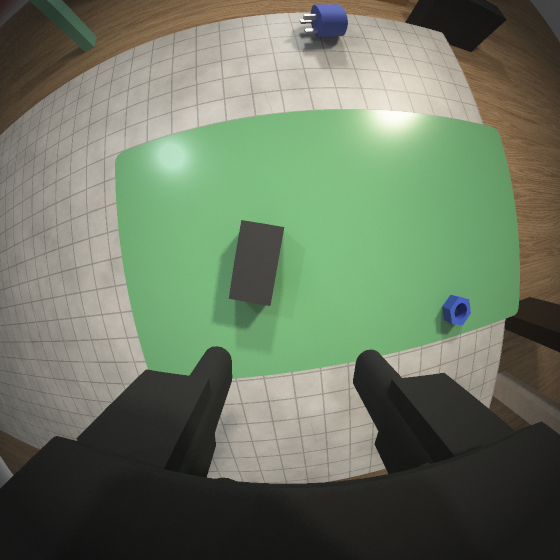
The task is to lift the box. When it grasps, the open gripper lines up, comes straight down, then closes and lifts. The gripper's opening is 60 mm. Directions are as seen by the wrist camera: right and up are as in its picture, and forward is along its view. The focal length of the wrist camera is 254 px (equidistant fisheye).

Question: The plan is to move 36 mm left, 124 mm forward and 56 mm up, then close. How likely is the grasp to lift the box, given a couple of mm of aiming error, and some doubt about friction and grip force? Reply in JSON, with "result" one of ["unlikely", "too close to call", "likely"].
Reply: {"result": "likely"}

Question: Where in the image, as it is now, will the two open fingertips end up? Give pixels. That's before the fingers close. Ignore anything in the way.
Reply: (218, 265) and (280, 268)

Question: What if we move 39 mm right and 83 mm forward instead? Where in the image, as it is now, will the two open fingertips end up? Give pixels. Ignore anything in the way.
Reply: (299, 333) and (369, 333)

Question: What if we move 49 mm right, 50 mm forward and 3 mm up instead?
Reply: (318, 338) and (397, 337)
